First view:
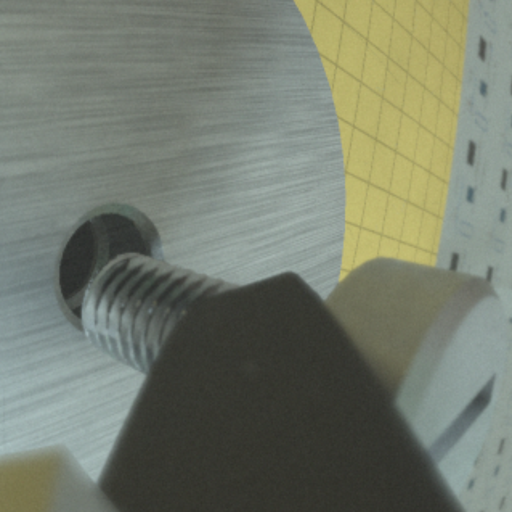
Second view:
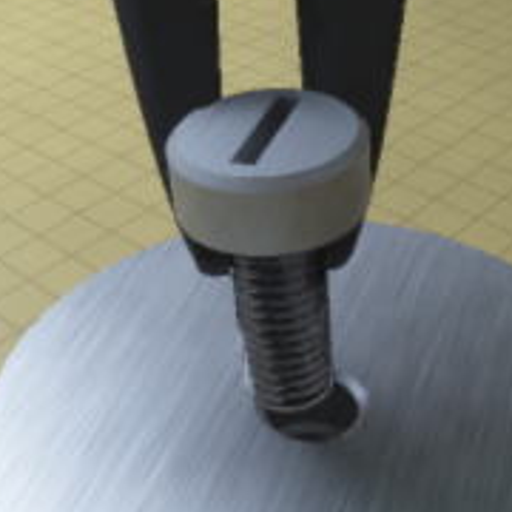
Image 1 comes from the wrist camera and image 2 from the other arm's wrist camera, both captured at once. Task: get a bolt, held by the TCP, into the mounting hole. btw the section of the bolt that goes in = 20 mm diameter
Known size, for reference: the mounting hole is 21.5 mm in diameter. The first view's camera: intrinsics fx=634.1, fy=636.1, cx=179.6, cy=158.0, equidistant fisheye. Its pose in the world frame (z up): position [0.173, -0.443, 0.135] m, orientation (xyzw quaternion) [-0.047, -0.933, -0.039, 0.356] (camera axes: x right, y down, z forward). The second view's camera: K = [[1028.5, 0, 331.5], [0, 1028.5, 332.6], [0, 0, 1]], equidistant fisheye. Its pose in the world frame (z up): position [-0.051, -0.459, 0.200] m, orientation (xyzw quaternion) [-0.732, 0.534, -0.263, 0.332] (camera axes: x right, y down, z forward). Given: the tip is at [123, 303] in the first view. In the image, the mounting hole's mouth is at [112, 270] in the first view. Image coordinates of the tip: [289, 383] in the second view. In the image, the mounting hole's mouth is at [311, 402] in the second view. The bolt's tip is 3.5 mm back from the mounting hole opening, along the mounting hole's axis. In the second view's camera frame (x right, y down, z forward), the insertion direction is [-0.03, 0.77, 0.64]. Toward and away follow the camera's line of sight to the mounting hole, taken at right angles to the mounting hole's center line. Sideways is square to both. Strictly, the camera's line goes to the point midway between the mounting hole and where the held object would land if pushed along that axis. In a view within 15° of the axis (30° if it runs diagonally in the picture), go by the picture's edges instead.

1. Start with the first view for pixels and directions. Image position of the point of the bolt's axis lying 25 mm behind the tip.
[223, 345]

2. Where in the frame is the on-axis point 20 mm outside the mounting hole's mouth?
[184, 292]

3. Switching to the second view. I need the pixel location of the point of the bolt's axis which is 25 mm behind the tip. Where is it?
[281, 295]

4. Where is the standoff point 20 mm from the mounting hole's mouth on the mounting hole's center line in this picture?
[313, 334]

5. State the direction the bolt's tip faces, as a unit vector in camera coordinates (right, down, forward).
[0.04, 0.76, 0.65]

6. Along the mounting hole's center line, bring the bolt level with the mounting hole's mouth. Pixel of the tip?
[289, 395]

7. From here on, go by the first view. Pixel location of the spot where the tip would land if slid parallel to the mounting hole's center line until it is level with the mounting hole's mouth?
[111, 299]

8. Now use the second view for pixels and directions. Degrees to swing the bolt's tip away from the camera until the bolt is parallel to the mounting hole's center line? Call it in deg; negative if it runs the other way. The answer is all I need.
0

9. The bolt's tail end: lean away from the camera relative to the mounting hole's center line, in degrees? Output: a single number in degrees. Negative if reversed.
0

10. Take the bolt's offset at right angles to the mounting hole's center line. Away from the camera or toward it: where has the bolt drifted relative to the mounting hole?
Away from it

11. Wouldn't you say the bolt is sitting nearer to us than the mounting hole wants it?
No

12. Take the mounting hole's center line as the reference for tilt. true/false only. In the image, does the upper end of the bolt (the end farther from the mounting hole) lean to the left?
true

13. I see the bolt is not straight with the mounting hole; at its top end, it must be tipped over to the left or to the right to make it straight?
It must be tipped to the right.
